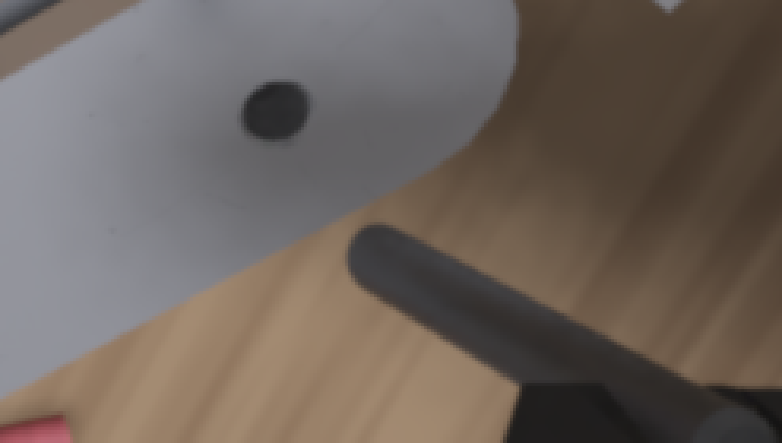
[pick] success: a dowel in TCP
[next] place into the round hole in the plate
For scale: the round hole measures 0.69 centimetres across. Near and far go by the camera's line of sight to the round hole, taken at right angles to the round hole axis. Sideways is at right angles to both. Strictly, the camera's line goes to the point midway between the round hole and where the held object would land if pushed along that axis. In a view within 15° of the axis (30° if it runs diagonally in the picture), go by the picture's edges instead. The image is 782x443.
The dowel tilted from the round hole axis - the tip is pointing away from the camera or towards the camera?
Away
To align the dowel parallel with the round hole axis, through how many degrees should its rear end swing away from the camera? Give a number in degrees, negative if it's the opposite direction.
13
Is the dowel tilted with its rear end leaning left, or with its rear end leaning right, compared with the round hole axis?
Right
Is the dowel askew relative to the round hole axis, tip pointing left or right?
Left
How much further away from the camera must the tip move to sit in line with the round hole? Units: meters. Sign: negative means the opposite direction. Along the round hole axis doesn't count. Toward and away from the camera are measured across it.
0.000
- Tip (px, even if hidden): (374, 256)
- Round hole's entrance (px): (278, 114)
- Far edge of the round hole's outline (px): (294, 139)
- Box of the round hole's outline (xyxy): [244, 85, 311, 144]
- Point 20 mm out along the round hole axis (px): (363, 239)
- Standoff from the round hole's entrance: 0.022 m
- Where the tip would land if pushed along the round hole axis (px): (278, 115)
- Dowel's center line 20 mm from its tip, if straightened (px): (498, 435)
